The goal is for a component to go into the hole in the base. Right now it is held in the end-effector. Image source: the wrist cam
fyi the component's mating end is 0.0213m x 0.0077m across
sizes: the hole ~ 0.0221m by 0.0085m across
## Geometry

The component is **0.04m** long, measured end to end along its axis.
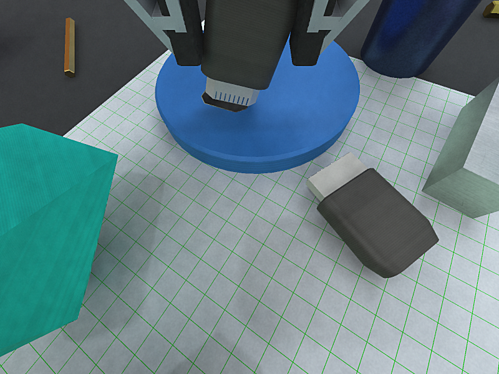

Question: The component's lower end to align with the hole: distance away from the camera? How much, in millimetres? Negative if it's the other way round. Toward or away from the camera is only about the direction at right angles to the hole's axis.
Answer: 3.8
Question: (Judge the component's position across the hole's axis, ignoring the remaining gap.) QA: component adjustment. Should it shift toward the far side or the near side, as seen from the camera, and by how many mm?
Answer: Far side, 3.8 mm
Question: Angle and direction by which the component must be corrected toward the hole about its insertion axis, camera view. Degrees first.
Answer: 23° clockwise
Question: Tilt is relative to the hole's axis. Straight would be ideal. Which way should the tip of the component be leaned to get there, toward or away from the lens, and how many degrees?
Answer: Away from the lens, 2°
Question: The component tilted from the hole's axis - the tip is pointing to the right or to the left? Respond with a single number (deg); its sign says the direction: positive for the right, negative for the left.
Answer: -18
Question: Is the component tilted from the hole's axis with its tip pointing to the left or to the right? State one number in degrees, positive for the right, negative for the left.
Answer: -18
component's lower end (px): (231, 96)
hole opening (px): (224, 101)
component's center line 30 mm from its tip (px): (250, 14)
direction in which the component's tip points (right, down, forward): [-0.26, 0.48, 0.84]
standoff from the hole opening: 5.1 mm
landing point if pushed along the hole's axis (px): (232, 106)
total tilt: 18°
